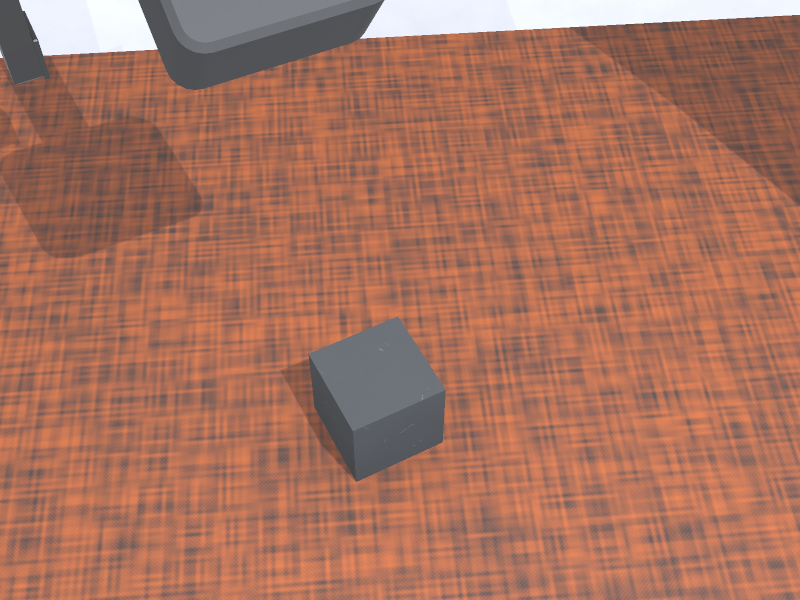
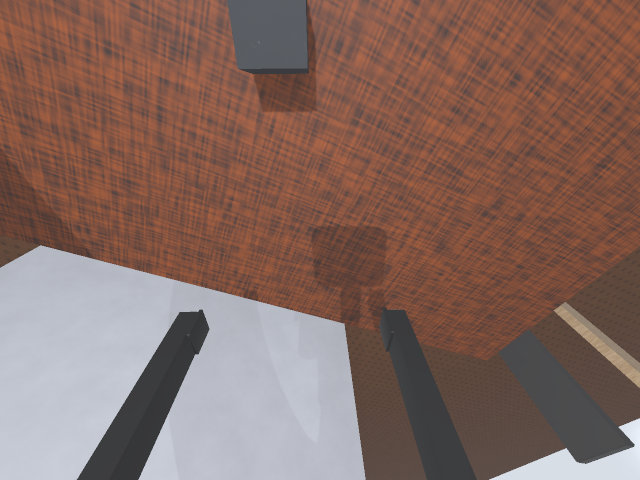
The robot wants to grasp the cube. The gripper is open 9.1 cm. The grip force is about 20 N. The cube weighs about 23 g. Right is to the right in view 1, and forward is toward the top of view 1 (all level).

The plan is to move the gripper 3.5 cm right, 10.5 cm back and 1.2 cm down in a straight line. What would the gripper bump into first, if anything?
Nothing
